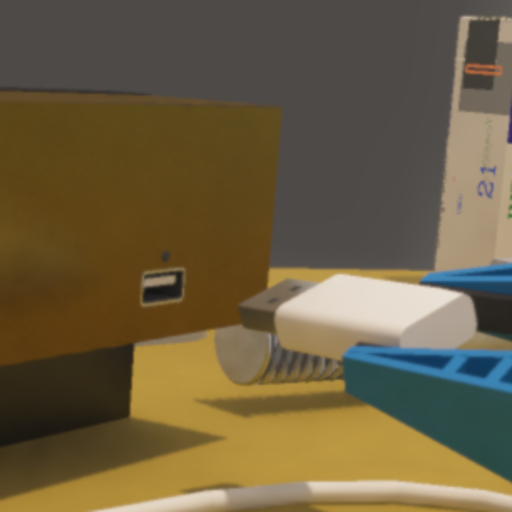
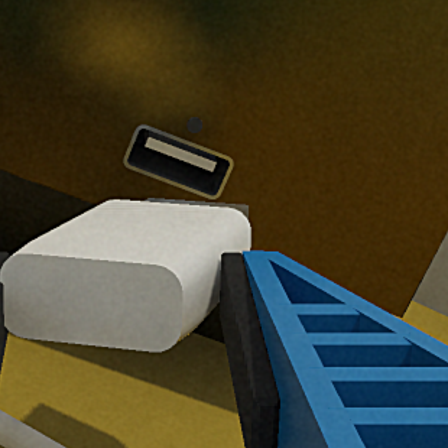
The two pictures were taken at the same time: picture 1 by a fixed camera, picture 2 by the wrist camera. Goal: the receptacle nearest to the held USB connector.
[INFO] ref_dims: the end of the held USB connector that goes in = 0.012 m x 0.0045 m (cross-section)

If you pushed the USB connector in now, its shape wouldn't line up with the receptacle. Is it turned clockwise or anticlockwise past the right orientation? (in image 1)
It's turned anticlockwise past it.
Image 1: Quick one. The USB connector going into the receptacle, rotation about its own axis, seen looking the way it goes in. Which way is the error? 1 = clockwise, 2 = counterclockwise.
2
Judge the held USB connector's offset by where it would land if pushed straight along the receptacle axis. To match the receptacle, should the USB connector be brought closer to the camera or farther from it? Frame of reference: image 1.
Closer
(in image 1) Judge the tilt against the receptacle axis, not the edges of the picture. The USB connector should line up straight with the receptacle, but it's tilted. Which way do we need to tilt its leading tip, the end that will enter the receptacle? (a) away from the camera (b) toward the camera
b
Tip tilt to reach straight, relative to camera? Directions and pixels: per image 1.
19° toward the camera.
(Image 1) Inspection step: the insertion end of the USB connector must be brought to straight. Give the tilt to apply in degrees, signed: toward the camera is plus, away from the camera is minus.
19°
